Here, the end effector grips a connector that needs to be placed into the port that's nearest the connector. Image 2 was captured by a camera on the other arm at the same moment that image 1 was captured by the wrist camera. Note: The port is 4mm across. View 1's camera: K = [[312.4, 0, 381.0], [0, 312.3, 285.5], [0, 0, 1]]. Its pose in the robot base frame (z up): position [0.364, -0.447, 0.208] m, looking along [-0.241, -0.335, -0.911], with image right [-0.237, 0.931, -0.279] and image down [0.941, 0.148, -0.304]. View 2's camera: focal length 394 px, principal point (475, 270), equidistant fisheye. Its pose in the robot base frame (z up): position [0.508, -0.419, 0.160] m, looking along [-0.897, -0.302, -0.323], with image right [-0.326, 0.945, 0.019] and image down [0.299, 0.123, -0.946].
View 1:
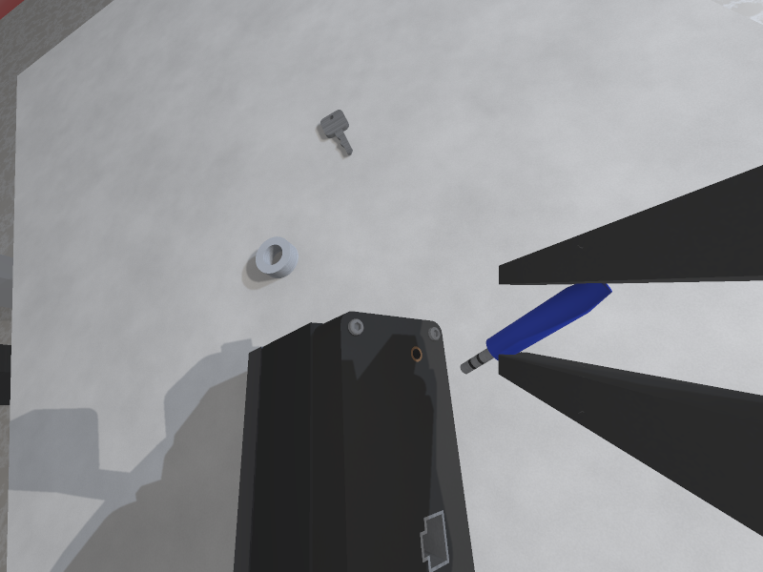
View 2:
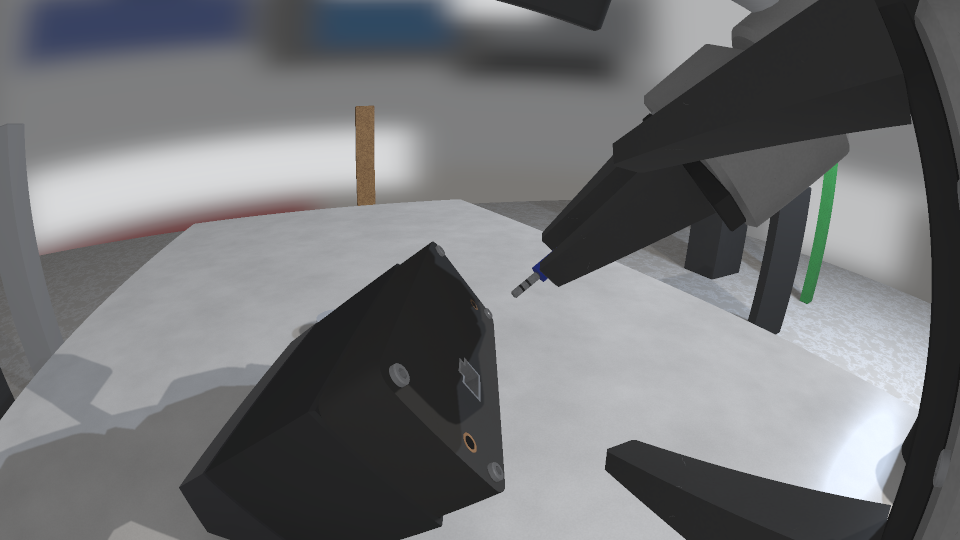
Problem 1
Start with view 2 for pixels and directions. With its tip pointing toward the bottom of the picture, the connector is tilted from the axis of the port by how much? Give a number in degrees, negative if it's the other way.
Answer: 6
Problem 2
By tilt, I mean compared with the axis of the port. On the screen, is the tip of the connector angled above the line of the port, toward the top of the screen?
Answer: No
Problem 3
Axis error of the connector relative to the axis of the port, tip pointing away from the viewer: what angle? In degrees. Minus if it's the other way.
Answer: -17
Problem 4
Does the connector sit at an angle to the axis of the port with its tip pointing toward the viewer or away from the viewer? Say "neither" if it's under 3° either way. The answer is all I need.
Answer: Toward
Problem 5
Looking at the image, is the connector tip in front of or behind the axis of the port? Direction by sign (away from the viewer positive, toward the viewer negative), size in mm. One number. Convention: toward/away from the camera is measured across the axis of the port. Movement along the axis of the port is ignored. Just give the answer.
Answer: -6.1
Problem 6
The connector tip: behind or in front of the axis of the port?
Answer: In front
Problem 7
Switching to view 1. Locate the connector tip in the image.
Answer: (463, 369)
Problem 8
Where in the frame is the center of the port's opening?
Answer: (416, 354)
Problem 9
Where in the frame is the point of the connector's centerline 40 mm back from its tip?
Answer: (573, 302)
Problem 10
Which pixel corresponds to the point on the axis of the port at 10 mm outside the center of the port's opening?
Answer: (436, 349)
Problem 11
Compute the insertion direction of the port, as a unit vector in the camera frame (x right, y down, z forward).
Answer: [-0.60, 0.31, 0.74]
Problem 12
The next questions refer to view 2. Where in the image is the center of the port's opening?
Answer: (474, 304)
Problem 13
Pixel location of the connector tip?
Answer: (513, 295)
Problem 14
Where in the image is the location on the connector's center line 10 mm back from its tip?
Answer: (531, 280)
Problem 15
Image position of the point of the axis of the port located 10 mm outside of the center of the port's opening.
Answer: (492, 292)
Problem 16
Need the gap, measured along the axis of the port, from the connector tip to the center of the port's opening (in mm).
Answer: 17.8 mm
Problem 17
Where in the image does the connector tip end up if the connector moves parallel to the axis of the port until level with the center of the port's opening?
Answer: (478, 317)
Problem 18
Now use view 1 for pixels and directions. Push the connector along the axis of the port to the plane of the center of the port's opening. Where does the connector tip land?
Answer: (425, 375)
